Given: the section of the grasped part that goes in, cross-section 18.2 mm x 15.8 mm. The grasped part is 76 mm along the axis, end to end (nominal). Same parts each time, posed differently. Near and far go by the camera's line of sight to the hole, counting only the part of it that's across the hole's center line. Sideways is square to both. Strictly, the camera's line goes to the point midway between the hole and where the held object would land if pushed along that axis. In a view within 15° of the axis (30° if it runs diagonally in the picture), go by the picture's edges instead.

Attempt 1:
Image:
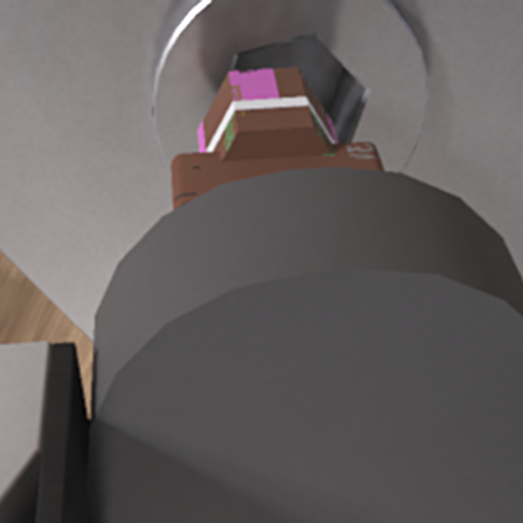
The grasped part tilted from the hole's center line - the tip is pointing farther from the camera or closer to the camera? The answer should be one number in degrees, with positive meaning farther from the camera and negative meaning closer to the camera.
0.0

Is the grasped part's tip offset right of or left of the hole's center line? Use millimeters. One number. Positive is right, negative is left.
-4

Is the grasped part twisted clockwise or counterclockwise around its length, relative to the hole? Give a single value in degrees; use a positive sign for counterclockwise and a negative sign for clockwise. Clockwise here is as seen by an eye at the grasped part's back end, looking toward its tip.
-11.8

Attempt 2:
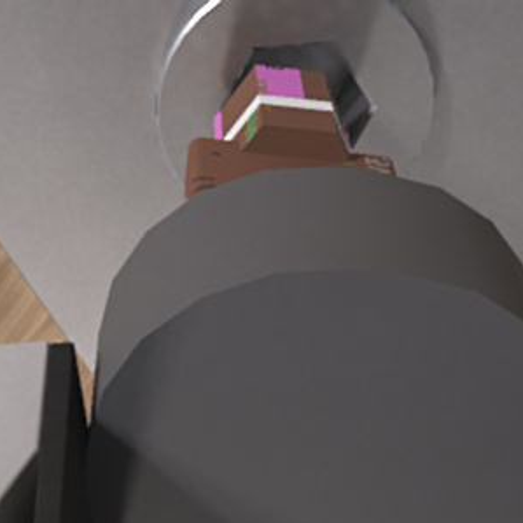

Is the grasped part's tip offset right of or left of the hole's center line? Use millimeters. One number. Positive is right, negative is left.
-2

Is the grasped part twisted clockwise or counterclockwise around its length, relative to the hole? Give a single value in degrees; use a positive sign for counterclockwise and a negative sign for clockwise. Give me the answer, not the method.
-10.6

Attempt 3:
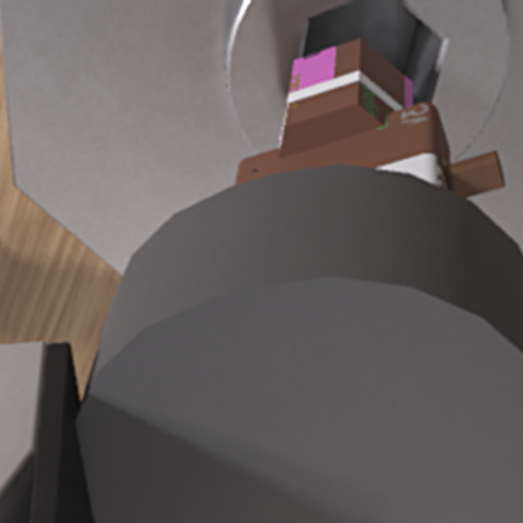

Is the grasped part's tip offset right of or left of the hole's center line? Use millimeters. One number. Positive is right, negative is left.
-4

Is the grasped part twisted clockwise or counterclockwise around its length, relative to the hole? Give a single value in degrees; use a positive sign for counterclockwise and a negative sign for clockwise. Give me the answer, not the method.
0.9
